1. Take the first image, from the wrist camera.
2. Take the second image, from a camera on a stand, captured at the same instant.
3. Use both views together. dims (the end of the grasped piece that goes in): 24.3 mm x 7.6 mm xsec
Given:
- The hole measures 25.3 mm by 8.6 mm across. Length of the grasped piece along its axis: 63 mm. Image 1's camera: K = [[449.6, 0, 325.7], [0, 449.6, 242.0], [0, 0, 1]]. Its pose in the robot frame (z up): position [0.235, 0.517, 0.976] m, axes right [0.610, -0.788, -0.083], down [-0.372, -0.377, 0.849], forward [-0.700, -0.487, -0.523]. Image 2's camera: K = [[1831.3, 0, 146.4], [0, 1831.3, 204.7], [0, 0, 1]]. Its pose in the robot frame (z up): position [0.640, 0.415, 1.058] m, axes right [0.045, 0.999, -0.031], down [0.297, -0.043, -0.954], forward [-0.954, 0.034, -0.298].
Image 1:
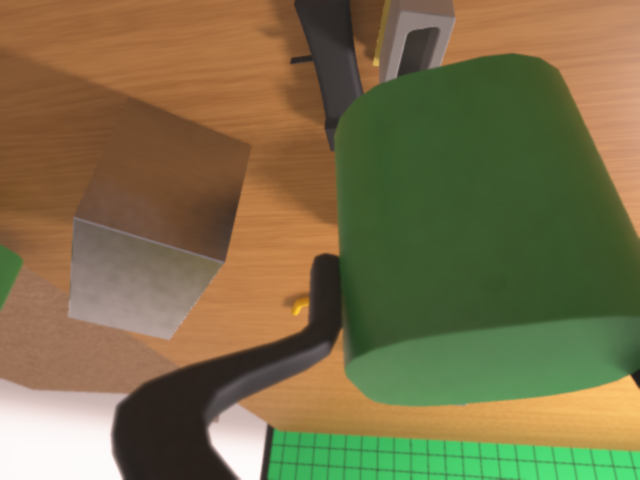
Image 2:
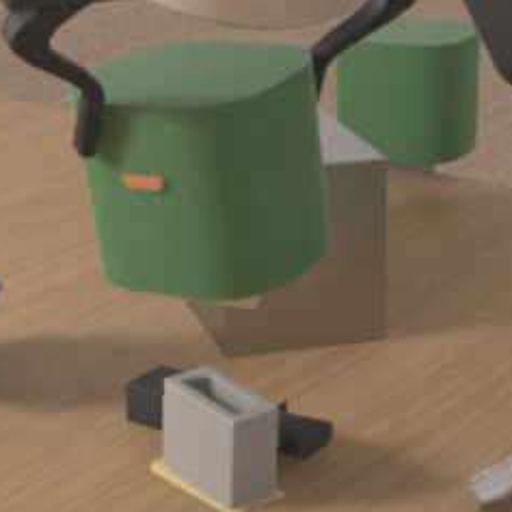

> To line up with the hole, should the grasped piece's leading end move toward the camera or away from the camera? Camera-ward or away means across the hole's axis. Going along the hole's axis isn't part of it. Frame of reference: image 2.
Away

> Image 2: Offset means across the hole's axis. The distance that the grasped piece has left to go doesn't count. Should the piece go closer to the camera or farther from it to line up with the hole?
Farther

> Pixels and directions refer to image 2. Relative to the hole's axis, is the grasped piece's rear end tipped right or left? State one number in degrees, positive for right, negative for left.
-9

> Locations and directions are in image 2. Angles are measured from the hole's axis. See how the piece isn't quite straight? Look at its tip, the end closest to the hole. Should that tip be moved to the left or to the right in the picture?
Left

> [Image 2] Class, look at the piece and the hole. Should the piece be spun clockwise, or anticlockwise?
clockwise
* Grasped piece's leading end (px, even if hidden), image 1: (438, 122)
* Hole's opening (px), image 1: (413, 66)
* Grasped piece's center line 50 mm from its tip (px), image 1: (480, 308)
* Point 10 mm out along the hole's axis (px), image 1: (415, 86)
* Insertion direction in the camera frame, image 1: [0.08, -0.81, 0.58]
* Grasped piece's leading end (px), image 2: (223, 299)
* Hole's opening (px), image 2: (220, 393)
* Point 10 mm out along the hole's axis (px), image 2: (221, 360)
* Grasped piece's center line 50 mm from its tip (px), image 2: (197, 121)
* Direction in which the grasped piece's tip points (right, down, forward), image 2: [0.15, 0.93, 0.35]
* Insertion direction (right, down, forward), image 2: [-0.01, 0.94, 0.35]
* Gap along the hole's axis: 31.0 mm
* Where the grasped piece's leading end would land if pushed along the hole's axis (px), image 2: (220, 403)
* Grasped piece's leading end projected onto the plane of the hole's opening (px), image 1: (431, 53)

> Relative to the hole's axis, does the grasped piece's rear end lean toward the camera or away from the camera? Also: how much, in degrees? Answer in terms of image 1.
Away, 8°

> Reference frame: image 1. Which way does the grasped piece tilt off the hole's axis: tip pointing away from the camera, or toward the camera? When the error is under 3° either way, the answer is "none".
Toward

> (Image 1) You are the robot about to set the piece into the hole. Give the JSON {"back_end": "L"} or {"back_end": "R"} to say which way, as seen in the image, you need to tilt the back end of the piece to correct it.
{"back_end": "L"}

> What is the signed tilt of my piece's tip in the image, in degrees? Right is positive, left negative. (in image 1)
-5°
